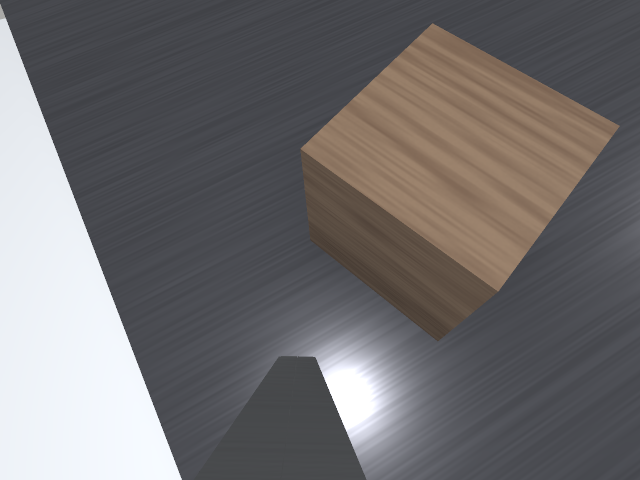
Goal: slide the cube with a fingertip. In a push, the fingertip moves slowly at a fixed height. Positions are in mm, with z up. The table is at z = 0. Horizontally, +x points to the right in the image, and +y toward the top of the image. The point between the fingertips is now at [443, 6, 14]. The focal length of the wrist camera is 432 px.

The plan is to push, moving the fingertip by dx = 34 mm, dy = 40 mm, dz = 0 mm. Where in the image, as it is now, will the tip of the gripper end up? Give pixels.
[403, 239]

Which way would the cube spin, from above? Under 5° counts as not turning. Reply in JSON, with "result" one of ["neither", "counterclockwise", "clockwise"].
{"result": "neither"}

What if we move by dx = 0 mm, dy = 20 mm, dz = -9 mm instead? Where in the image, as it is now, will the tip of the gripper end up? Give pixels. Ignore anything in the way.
[300, 306]
